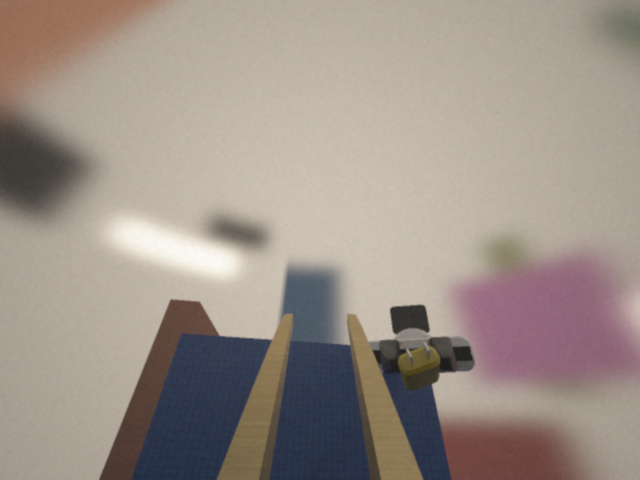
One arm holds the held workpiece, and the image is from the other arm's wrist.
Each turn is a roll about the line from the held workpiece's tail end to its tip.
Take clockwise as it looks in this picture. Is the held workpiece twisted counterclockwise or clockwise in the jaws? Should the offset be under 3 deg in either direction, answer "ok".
Counterclockwise

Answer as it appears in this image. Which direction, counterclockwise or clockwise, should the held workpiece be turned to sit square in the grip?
Clockwise

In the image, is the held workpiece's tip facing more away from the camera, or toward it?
Toward
